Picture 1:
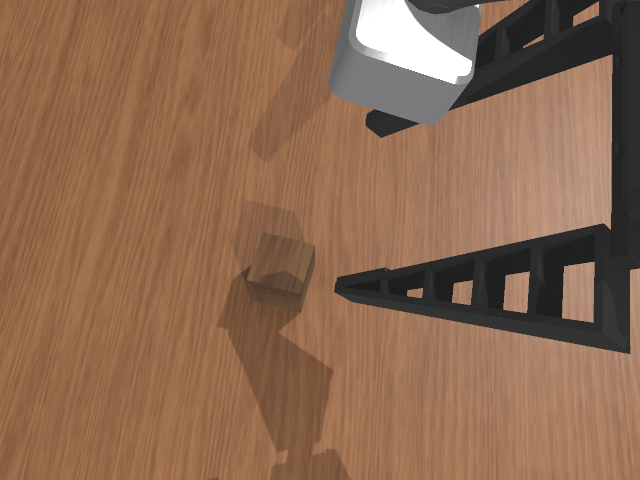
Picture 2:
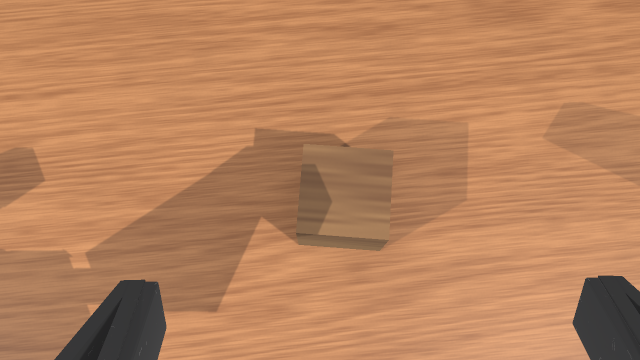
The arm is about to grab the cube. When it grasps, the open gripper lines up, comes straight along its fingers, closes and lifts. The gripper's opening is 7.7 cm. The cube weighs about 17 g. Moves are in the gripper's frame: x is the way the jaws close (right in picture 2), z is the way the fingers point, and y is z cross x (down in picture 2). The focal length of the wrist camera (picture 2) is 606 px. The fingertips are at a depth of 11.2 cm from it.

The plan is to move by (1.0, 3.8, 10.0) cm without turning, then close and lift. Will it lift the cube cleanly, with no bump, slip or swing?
Yes.
